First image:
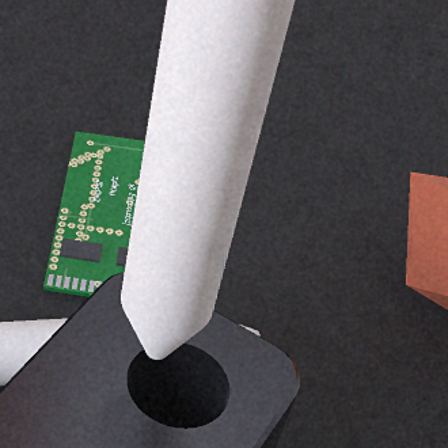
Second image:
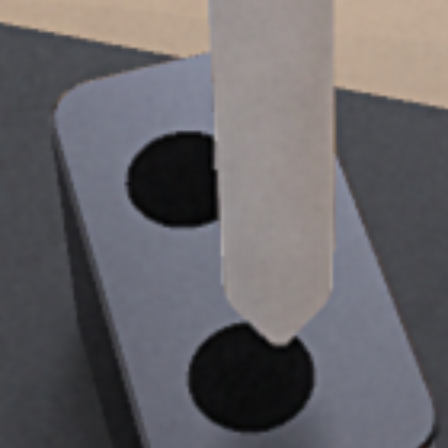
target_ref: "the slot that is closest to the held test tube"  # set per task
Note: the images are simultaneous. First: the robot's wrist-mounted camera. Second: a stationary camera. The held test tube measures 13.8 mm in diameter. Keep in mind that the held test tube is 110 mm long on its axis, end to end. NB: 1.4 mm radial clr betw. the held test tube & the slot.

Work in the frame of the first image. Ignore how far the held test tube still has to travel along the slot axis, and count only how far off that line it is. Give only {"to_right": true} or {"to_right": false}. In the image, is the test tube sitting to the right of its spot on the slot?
{"to_right": false}

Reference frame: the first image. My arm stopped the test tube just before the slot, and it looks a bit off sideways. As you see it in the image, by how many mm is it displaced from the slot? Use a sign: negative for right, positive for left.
+4.5 mm

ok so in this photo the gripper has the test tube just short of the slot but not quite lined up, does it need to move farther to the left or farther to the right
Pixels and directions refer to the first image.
farther to the right
